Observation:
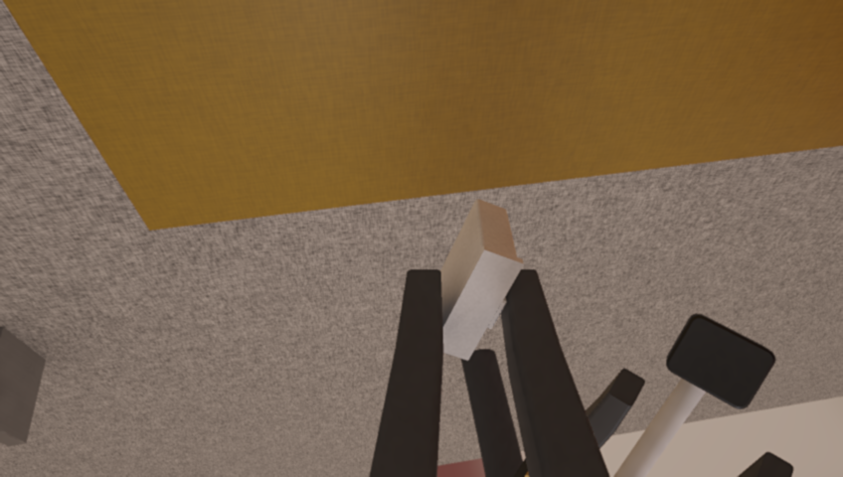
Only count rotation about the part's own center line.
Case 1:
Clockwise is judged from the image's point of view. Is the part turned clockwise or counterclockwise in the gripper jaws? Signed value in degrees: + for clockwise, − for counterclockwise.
+22
